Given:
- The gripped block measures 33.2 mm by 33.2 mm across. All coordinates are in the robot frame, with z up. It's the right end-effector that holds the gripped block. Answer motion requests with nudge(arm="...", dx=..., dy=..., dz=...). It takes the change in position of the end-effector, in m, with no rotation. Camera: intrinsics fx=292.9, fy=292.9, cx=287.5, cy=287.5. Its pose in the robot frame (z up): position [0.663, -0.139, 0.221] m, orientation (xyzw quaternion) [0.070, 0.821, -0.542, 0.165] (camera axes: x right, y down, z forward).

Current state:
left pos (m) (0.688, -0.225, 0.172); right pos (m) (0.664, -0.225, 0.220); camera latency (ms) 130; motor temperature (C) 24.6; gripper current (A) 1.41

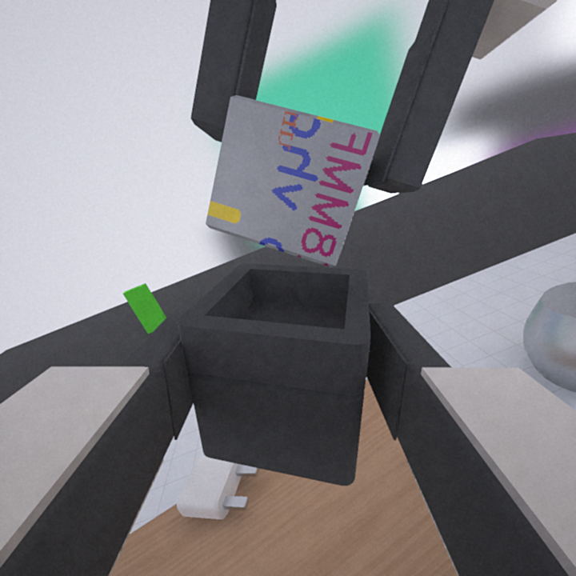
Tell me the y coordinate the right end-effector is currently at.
-0.225
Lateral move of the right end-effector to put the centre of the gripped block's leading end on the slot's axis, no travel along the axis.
nudge(arm="right", dx=-0.001, dy=0.006, dz=0.000)
